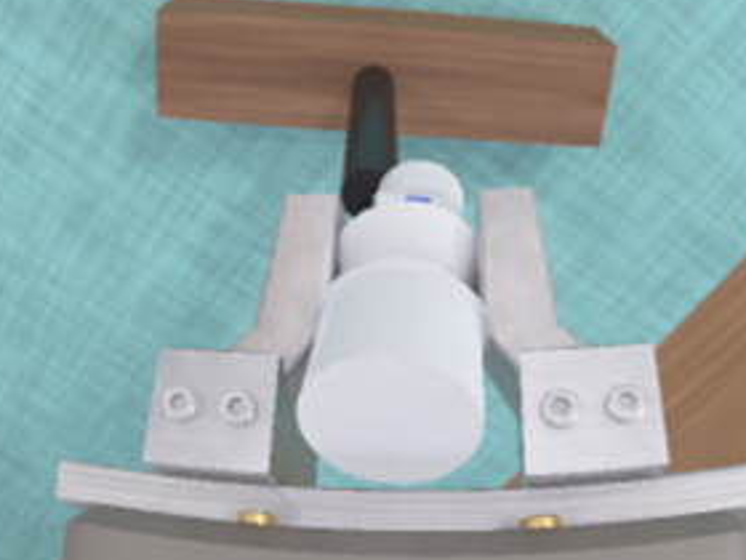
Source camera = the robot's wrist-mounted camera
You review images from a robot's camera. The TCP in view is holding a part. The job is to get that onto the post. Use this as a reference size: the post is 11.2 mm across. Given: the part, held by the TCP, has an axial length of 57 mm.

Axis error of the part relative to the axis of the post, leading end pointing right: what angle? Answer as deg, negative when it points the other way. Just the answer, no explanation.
6.8
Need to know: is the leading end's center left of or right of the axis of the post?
Right
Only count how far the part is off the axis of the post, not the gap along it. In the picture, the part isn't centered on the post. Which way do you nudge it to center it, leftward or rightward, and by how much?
Leftward, 9 mm
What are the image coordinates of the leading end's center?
[420, 198]
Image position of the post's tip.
[370, 196]
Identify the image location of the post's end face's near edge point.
[368, 168]
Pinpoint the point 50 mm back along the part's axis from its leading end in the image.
[394, 385]
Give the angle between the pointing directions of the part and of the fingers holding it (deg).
29.7°
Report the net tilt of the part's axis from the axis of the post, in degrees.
6.8°
